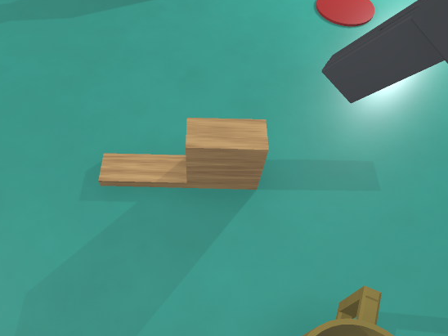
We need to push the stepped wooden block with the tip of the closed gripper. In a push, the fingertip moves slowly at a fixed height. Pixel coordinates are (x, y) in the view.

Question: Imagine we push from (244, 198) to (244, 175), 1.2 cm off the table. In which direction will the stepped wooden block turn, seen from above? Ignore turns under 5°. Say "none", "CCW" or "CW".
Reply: CCW
